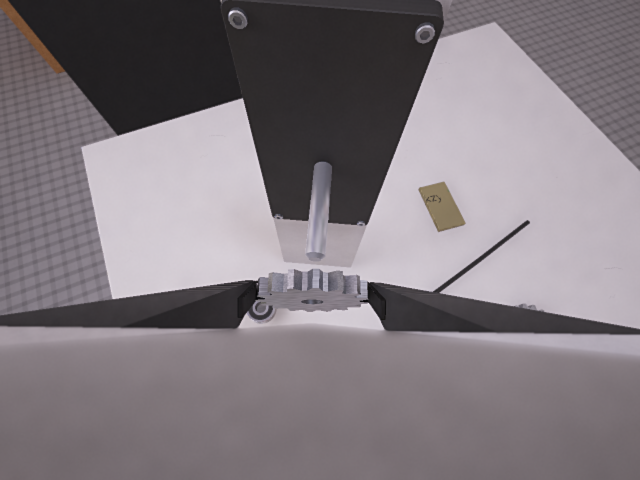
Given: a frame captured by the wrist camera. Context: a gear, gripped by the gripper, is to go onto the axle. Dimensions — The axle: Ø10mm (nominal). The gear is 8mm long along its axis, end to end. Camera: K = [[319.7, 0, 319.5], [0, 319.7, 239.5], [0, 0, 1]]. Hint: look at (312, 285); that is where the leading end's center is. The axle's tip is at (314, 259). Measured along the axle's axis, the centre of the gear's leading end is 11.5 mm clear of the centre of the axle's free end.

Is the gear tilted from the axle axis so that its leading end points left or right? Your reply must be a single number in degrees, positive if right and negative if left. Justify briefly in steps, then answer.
Leading end at (312, 285)
10 mm back along its center line: (312, 305)
If it were straight, that would be at (310, 305)
The difference has a component of 1.4 px right
At about 2.12 px/mm, that's 1.4 / 2.12 = 0.7 mm
Its rear end leans asin(0.7 / 10) = 4° that way, so its leading end points left
Answer: -4
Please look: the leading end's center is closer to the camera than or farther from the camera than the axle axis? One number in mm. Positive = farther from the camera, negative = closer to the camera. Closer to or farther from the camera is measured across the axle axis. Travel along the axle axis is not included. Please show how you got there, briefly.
Leading end at (312, 285), axle at (314, 259)
Gap along the axis ≈ 11.5 mm
Pushed straight on, it lands at (314, 262)
Its miss has a component of 3.1 px farther from the camera
Scale that way ≈ 0.66 px/mm
Offset = 3.1 / 0.66 = 4.7 mm
Answer: 4.7
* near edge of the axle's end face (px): (315, 257)
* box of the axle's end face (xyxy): [308, 257, 321, 261]
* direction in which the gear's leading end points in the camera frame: [0.01, -0.92, 0.39]
